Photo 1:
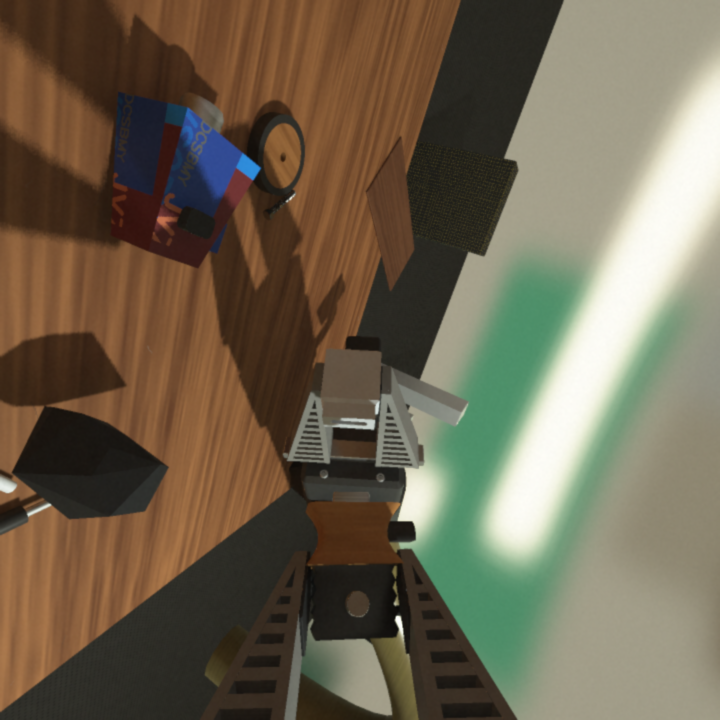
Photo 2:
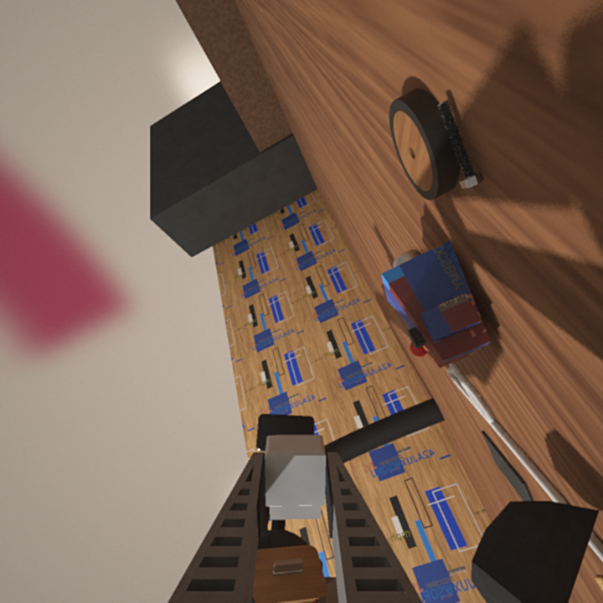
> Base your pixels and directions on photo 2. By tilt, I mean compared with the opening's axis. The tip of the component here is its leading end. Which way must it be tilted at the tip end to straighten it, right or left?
left
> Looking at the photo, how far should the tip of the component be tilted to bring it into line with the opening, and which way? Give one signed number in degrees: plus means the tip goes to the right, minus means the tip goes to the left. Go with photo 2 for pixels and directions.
-5°
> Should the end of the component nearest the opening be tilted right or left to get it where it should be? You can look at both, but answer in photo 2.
left
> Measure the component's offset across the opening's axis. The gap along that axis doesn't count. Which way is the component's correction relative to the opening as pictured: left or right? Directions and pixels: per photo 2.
Right
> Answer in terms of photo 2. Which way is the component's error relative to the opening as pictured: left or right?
Left
